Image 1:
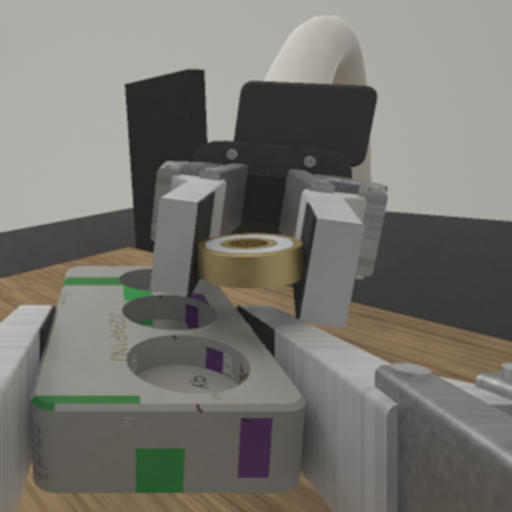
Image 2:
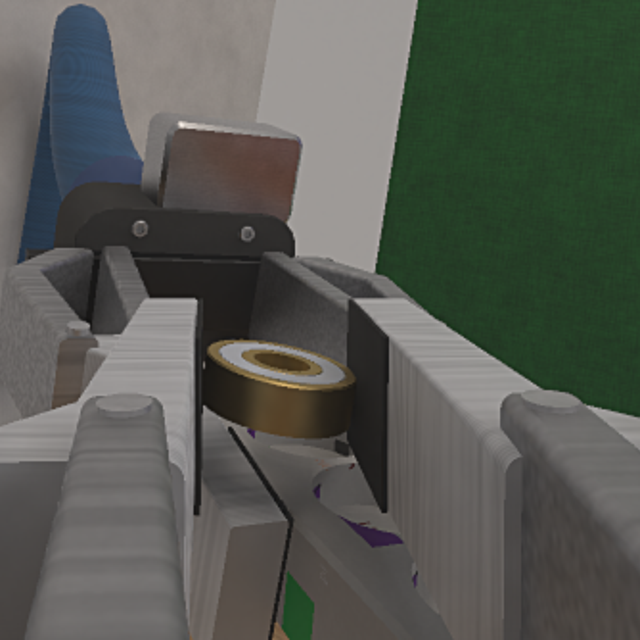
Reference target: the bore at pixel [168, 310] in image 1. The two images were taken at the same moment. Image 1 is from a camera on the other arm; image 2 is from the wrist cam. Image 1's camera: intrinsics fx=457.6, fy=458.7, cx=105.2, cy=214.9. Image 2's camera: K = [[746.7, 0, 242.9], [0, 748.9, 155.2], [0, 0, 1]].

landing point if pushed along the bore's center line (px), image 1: (246,321)

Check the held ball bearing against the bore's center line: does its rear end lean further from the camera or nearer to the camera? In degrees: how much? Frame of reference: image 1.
further, 1°
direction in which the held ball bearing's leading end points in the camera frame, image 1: [0.08, 0.99, 0.14]
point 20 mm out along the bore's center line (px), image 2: (400,367)
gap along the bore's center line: 12.1 mm
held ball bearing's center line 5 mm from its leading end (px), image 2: (279,375)
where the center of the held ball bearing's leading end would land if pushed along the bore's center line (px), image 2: (266,485)
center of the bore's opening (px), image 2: (388,495)
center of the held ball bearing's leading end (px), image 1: (249,273)

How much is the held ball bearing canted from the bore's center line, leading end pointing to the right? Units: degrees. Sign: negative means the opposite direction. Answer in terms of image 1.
5

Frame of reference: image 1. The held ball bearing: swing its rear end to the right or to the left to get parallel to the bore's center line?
right
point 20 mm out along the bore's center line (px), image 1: (170,233)
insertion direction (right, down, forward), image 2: [-0.09, 1.00, 0.00]
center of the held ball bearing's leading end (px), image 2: (273,407)
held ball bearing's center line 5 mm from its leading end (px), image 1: (248,252)

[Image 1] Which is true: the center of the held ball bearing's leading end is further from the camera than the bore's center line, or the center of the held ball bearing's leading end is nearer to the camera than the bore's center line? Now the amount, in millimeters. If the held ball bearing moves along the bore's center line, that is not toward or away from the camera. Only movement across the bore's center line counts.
nearer, 2.9 mm

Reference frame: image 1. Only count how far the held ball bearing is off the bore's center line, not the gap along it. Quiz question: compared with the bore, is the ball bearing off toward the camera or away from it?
Toward it

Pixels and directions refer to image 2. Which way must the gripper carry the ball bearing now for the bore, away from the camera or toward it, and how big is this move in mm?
Away from the camera, 3.3 mm.

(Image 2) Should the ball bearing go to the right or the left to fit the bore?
It should go to the right.

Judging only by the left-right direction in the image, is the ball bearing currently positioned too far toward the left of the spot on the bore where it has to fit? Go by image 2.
Yes
